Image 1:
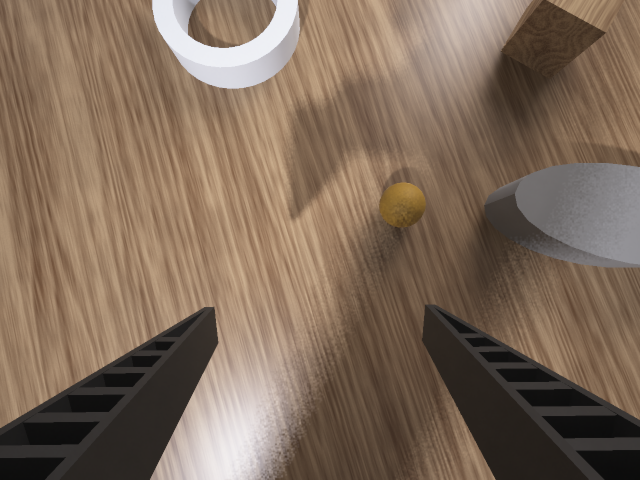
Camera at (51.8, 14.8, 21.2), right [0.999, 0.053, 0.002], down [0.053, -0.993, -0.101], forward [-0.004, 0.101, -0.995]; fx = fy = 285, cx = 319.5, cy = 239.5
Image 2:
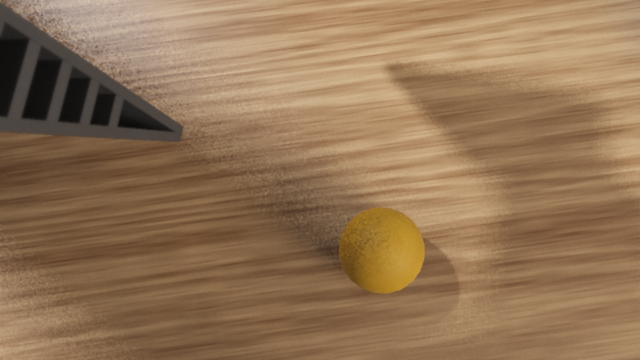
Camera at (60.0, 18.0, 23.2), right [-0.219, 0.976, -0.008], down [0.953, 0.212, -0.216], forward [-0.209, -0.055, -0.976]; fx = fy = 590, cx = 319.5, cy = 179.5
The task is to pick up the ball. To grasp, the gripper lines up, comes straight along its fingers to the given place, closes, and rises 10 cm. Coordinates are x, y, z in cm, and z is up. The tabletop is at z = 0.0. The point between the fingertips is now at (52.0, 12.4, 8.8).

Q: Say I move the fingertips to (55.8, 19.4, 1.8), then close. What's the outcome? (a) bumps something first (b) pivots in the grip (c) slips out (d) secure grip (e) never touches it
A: d
